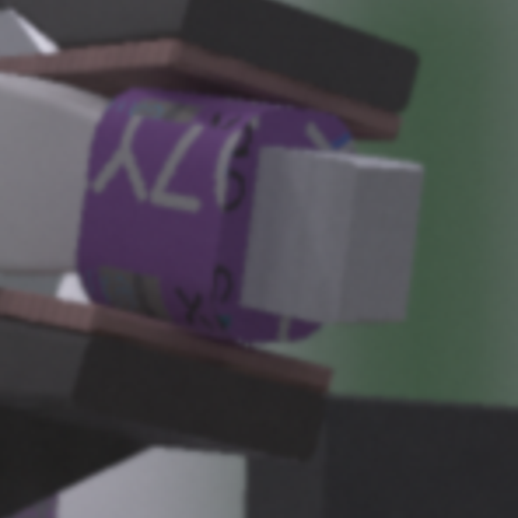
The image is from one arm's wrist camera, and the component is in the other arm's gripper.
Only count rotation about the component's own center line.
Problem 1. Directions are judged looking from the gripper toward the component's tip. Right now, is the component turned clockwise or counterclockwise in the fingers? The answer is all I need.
Clockwise
